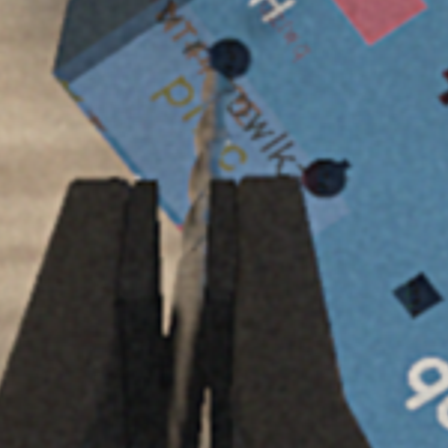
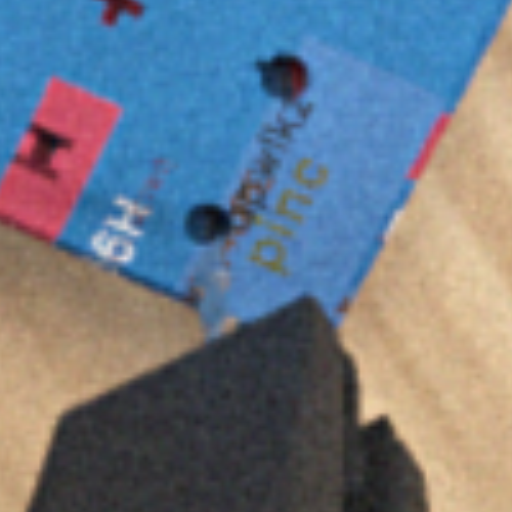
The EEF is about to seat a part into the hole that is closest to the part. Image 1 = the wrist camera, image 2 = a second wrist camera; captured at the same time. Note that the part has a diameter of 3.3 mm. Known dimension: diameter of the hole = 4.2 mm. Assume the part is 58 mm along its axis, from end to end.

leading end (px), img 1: (220, 83)
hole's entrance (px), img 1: (229, 58)
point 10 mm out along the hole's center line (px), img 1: (227, 106)
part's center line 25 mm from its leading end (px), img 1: (203, 222)
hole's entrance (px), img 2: (208, 226)
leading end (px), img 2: (213, 254)
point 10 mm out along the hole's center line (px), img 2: (209, 268)
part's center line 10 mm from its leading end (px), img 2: (217, 302)
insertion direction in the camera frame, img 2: [-0.01, -0.14, 0.99]
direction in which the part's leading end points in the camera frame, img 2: [-0.04, -0.17, 0.98]
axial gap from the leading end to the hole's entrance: 5.3 mm
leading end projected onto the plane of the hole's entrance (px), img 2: (212, 233)
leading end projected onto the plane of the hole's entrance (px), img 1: (221, 59)
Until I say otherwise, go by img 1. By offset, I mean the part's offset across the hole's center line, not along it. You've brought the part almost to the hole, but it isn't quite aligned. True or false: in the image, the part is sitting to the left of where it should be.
True
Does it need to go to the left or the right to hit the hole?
right
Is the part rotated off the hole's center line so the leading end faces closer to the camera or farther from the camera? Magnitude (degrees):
0 degrees
